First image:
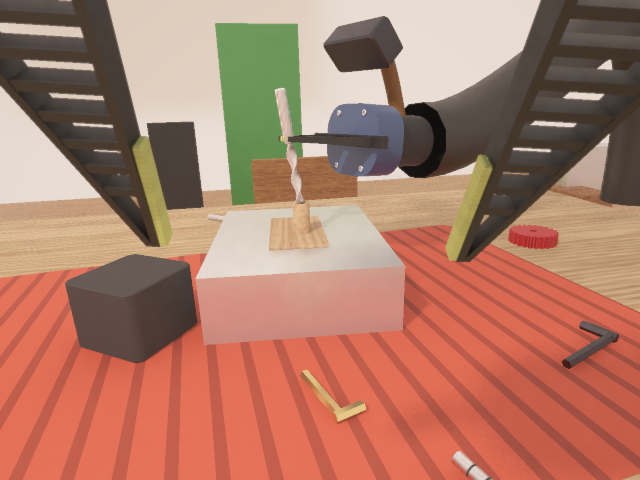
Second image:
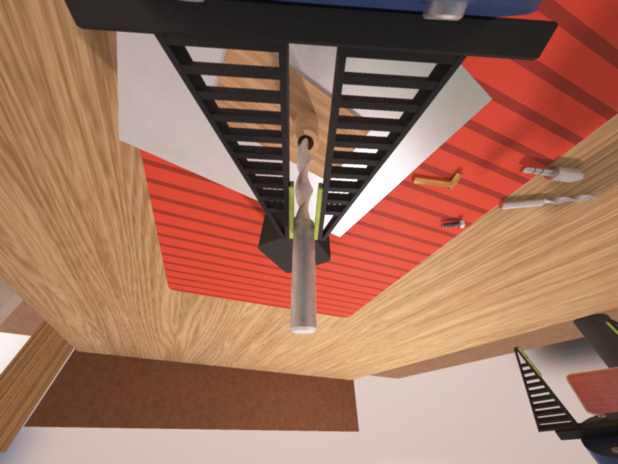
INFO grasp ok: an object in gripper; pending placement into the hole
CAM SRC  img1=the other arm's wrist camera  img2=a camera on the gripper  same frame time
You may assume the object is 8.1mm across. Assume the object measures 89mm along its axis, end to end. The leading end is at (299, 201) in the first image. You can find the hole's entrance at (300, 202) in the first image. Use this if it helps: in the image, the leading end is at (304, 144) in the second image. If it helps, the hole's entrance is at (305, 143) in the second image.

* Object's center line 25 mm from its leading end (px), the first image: (294, 172)
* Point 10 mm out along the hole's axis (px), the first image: (300, 190)
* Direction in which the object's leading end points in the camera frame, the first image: [0.15, 0.90, 0.41]
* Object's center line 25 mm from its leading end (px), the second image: (304, 179)
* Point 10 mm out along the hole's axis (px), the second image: (305, 152)
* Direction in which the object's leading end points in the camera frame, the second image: [-0.01, -0.84, 0.54]
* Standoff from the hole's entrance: 0.8 mm
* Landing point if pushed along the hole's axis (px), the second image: (304, 144)
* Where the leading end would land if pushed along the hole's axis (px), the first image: (299, 202)

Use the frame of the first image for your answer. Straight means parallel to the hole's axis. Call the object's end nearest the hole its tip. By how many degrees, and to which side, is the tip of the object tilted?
7° to the right

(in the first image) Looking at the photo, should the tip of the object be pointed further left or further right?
It should be pointed further left.

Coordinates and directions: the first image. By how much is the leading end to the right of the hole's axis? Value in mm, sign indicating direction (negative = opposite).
-0.8

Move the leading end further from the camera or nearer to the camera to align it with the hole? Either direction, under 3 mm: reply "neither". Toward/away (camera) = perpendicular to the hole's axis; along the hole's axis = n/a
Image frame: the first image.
neither

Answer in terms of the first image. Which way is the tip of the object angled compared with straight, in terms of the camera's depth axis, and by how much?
Away from the camera, 6°
